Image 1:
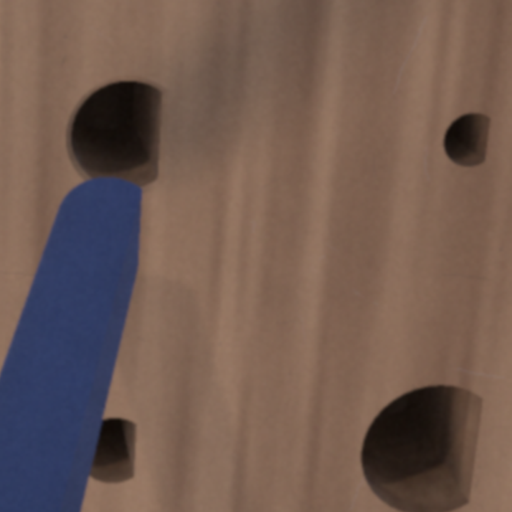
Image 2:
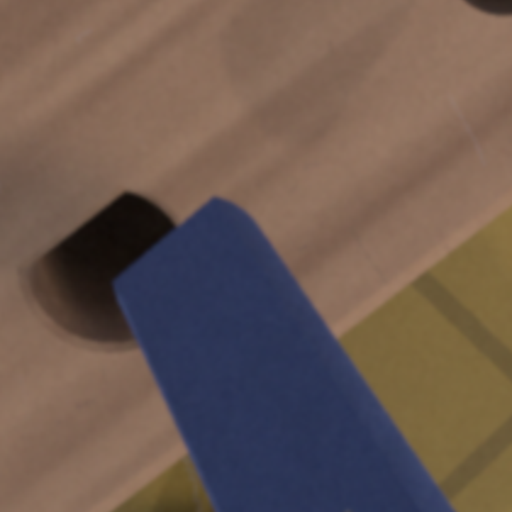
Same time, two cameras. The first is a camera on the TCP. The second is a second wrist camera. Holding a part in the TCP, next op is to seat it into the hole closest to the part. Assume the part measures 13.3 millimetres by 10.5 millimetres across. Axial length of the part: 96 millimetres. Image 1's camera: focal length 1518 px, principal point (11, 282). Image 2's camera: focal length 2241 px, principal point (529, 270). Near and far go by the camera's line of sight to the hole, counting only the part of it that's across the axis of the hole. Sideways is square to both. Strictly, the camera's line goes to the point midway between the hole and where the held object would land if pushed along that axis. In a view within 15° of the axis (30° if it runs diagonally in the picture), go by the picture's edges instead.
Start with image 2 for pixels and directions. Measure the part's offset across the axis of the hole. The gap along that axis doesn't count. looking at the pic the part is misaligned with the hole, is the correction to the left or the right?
to the left

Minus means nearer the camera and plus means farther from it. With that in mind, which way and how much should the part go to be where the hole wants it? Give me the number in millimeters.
+5.8 mm

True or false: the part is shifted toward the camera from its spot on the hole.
True

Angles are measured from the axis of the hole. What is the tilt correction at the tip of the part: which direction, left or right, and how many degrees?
Right, 15°

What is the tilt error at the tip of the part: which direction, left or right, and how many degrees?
Left, 15°

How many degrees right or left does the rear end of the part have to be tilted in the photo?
15° left.
